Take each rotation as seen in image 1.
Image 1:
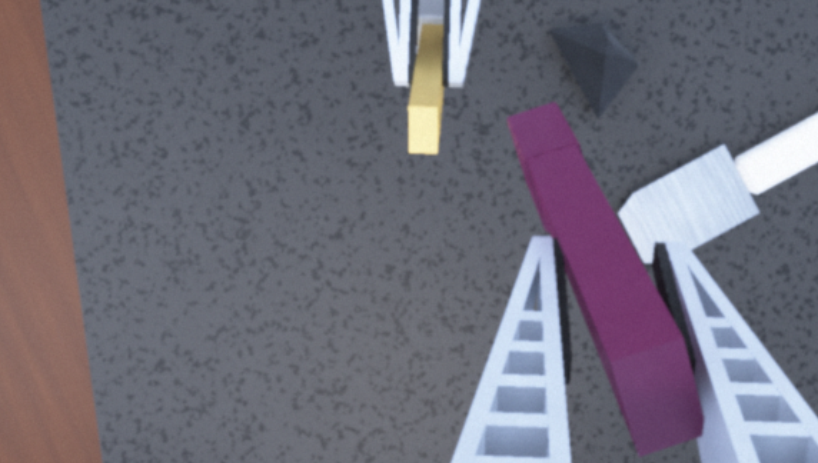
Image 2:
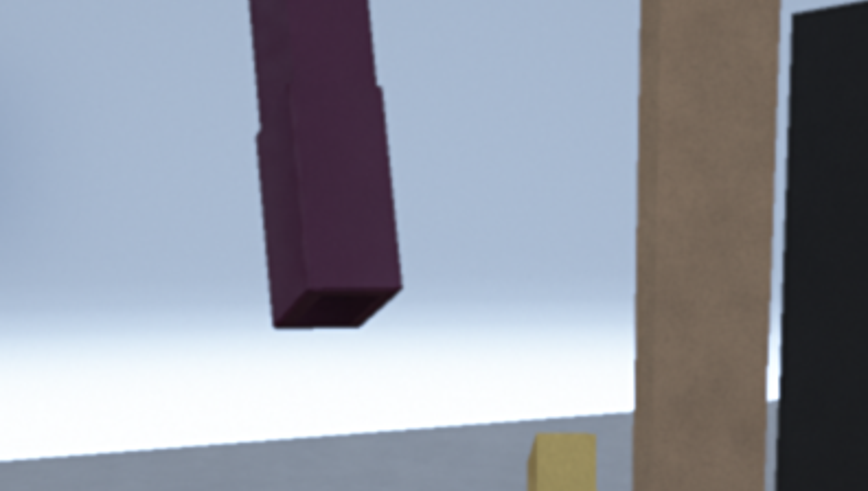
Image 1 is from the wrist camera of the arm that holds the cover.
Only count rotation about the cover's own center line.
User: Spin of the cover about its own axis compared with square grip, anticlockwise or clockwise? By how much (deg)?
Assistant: Anticlockwise, 19 degrees
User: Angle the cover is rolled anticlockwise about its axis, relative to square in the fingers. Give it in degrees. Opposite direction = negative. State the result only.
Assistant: 19
